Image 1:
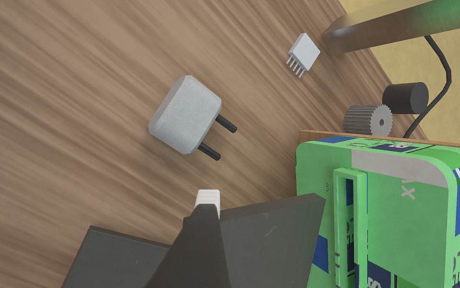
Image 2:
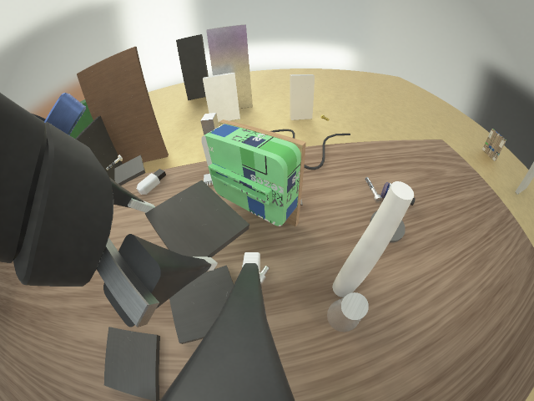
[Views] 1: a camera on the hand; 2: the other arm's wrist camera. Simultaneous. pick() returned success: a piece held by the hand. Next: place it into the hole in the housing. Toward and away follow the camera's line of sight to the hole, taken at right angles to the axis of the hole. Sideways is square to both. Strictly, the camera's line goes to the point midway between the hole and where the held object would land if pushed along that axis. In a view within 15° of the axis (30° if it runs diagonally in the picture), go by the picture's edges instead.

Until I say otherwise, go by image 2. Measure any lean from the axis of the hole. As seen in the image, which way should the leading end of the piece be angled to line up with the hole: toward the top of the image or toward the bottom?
top

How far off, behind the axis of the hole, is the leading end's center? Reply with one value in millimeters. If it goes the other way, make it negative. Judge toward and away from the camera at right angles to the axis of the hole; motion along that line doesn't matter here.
+2.0

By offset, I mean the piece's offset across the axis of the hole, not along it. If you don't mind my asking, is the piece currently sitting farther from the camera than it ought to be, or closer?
farther

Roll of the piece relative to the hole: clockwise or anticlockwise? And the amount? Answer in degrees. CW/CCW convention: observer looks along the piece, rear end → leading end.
10° clockwise

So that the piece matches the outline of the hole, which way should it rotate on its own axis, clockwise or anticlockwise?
Anticlockwise

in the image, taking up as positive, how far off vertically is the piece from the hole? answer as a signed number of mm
-5.4 mm

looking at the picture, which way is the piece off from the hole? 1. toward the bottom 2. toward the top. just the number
1
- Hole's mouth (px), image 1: [345, 246]
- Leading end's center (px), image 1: [306, 261]
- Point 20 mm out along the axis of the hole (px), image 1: [315, 260]
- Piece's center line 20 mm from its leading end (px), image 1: [273, 273]
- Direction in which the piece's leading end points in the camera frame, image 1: [0.84, -0.04, 0.54]
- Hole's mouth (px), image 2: [235, 184]
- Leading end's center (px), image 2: [223, 202]
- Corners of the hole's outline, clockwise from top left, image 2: [210, 169], [265, 194], [265, 201], [212, 175]
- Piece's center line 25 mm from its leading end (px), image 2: [200, 217]
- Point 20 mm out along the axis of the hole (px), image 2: [220, 196]
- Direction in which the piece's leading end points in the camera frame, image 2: [0.68, -0.49, 0.55]
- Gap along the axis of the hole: 20.9 mm
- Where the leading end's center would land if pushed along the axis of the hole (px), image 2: [238, 189]
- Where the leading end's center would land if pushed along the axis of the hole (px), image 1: [337, 247]
